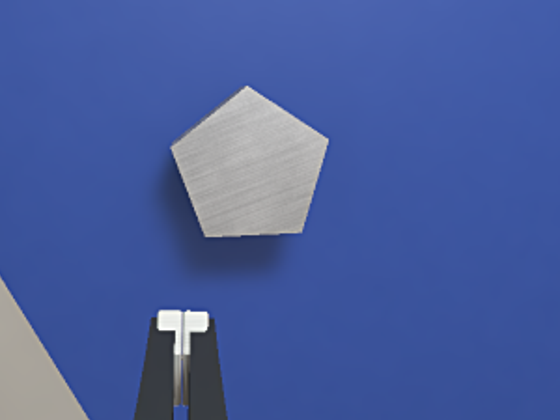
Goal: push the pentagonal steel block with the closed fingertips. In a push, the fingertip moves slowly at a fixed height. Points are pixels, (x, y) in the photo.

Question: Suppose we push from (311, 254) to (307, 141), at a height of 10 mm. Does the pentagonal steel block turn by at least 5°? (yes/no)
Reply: yes
